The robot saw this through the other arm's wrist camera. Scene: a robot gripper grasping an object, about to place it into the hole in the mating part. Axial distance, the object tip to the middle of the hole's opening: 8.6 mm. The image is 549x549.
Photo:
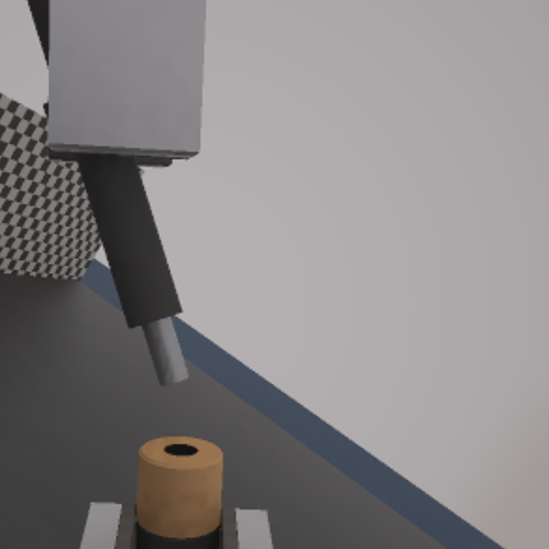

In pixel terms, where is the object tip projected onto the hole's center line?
x=183, y=384

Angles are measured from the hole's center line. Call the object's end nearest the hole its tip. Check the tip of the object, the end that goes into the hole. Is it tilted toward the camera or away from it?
Toward the camera

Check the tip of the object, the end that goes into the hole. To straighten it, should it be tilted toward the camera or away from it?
Away from it

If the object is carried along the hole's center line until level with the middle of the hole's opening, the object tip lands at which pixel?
x=172, y=445

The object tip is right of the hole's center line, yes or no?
no

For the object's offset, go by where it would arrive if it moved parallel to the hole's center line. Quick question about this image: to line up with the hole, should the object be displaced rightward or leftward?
It should be displaced rightward.

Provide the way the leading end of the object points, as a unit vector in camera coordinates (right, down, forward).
[0.30, 0.96, -0.01]

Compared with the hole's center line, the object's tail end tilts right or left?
left

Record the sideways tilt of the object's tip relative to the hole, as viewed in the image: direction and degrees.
Right, 19°

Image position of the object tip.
x=174, y=381

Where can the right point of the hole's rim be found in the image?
x=198, y=450

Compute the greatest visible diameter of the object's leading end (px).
30 px

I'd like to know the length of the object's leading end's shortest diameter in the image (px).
3 px
